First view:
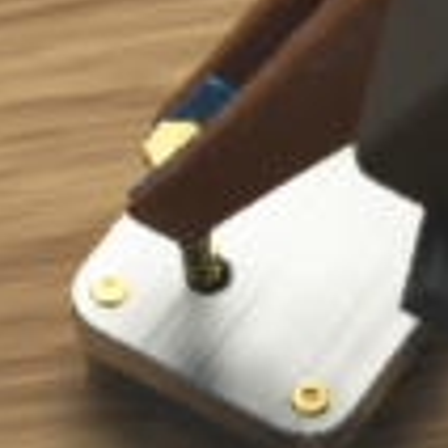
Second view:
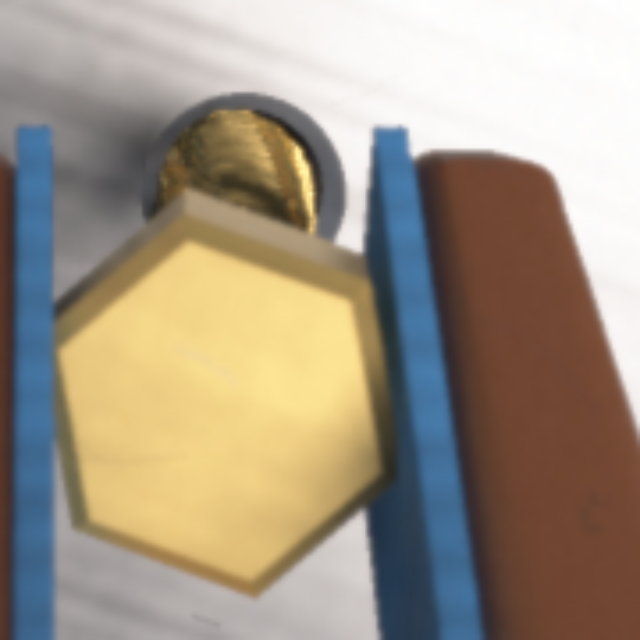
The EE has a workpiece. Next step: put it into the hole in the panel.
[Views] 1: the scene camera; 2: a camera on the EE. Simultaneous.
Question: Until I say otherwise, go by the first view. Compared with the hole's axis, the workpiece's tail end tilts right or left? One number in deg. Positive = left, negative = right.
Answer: +6

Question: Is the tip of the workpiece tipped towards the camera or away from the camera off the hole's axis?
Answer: away

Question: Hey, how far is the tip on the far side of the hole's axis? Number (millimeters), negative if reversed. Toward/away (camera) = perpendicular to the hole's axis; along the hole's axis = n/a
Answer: -0.2
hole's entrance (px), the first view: (208, 273)
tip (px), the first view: (202, 267)
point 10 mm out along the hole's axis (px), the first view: (207, 230)
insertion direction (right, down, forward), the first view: [0.01, 0.53, 0.85]
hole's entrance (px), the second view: (243, 194)
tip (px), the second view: (234, 184)
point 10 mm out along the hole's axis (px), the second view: (266, 281)
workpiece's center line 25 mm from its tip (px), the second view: (222, 366)
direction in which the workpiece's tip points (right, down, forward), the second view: [0.08, 0.02, 1.00]
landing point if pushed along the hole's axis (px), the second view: (231, 171)
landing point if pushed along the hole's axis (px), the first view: (202, 275)

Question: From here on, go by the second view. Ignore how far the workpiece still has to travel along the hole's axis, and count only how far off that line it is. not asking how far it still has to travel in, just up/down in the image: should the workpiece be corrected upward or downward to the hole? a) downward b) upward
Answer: a
